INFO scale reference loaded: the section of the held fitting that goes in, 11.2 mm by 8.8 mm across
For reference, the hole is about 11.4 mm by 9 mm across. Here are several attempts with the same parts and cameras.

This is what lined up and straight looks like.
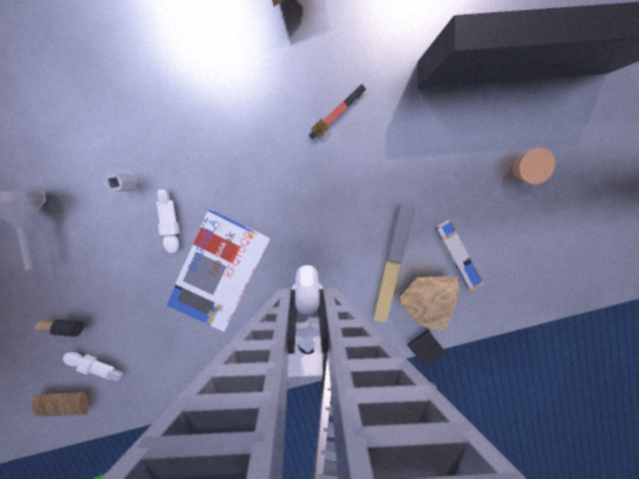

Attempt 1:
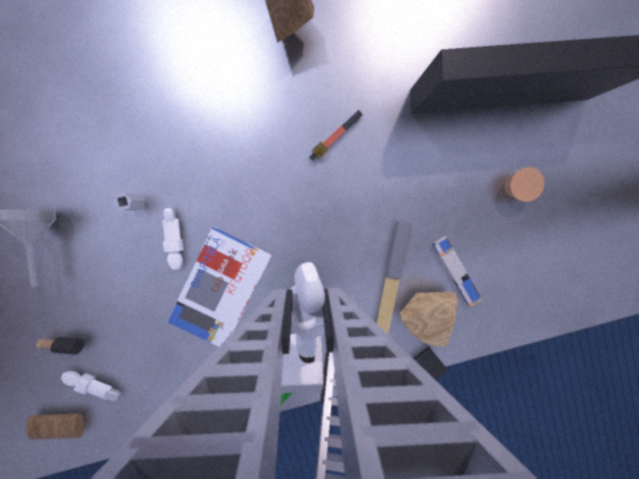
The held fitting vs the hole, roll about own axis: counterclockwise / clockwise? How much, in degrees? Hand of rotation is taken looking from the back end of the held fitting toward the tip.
16° counterclockwise
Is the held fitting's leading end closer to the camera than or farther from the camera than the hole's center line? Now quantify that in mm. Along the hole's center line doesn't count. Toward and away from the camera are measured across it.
1.7 mm closer
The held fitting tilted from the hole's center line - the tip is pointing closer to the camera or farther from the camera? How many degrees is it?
0°

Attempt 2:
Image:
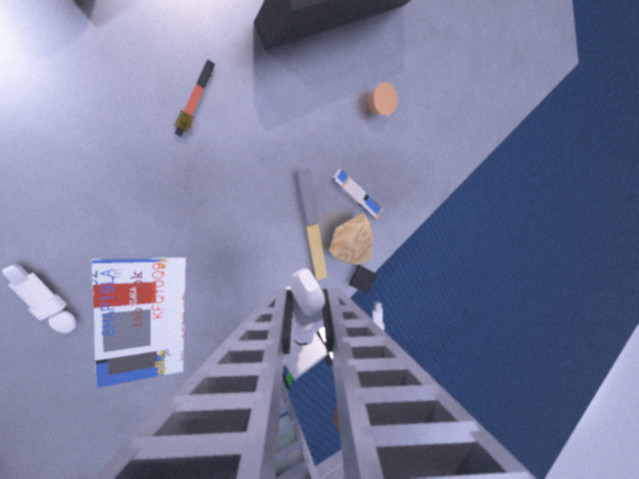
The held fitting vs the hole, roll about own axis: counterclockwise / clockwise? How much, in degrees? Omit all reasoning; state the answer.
6° clockwise
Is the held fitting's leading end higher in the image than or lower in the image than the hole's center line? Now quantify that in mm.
1.6 mm lower
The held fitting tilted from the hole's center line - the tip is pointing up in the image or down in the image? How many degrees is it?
1° down

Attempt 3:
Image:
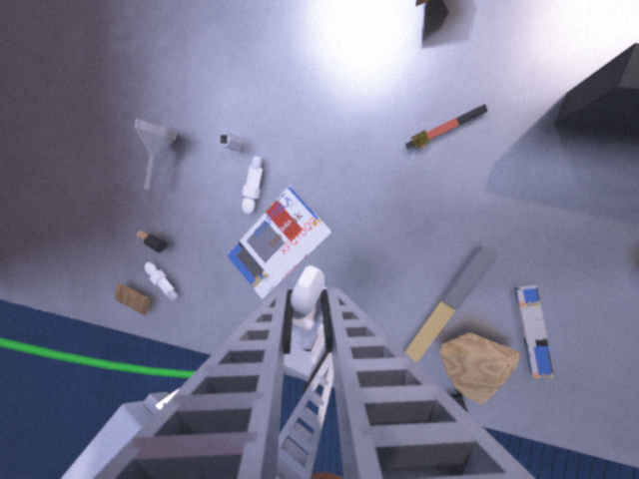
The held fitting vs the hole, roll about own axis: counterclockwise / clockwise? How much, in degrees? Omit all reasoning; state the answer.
0°
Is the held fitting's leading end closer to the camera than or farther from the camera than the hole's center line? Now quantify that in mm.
0.0 mm
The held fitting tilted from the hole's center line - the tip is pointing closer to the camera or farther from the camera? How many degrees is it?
0°

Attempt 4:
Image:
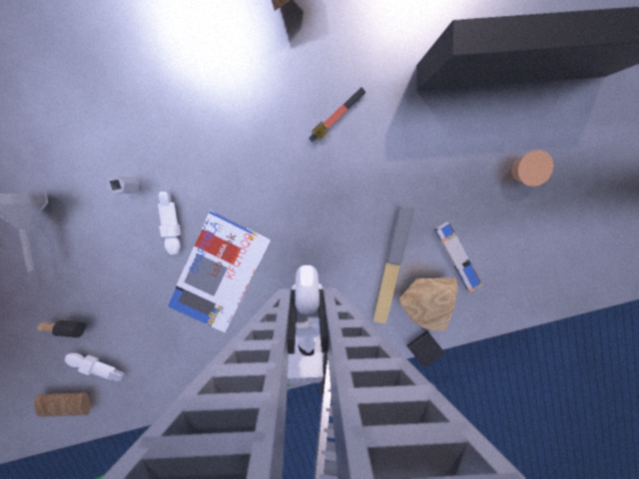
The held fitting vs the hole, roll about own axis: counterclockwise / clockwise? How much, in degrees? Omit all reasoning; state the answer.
0°
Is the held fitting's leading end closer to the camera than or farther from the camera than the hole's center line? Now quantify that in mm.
0.1 mm closer
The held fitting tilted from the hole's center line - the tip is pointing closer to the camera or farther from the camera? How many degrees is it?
0°

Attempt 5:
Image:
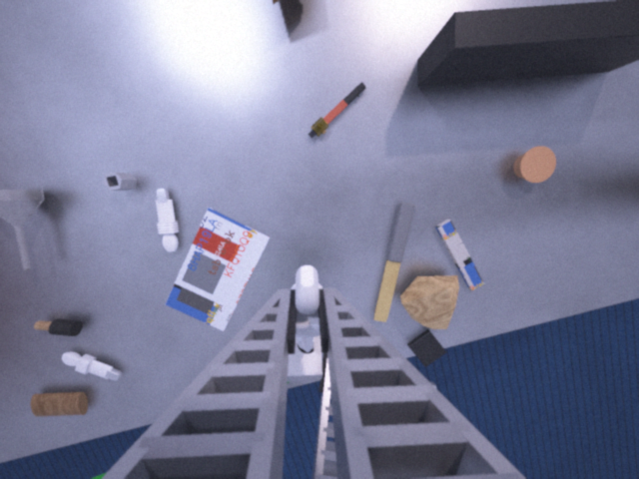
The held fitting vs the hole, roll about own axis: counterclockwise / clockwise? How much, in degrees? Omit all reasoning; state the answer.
0°
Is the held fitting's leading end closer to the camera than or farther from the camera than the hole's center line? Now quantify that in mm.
0.0 mm
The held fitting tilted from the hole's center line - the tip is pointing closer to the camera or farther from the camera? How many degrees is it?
0°

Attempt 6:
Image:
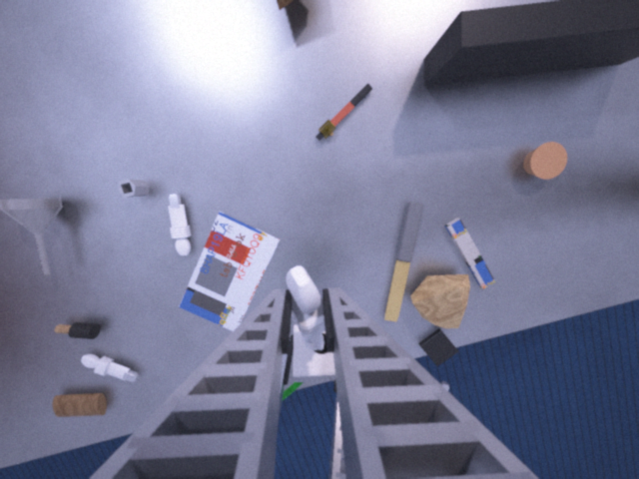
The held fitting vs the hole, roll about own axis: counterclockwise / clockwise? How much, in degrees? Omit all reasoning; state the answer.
27° counterclockwise
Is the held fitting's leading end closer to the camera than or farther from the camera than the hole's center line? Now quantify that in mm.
0.5 mm closer
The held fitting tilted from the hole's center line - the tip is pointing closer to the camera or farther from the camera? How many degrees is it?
0°

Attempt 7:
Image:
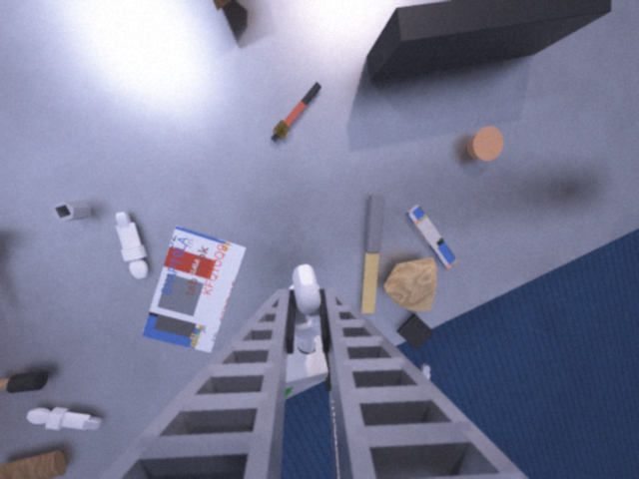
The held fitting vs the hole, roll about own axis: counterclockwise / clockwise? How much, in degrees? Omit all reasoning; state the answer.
0°
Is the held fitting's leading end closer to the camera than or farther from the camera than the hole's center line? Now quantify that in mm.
0.0 mm
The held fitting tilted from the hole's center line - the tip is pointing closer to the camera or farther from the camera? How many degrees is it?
0°
